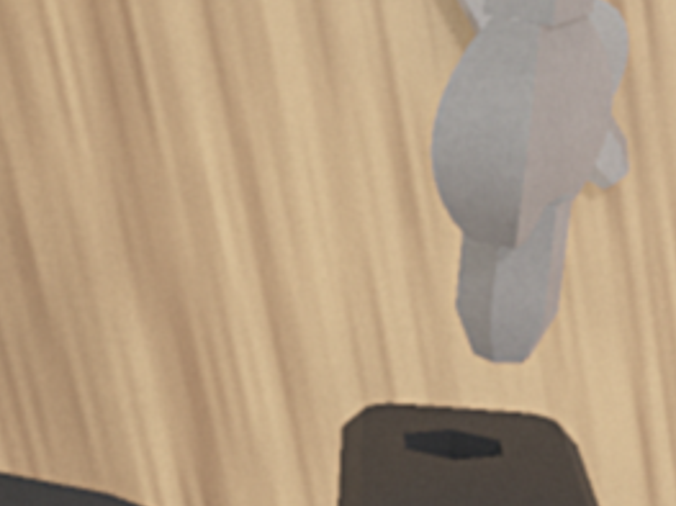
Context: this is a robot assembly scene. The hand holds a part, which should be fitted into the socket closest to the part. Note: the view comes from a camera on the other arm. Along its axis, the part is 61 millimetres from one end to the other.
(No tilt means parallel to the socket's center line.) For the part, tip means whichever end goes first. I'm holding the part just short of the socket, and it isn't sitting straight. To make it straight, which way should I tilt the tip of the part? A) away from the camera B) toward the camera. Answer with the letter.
B
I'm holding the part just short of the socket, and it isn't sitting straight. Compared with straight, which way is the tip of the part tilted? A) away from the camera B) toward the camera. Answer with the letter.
A
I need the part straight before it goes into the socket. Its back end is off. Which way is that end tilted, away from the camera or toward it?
Toward the camera.
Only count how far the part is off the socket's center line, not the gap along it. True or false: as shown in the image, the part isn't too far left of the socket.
True
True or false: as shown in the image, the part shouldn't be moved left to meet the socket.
False
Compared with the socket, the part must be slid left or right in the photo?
Left
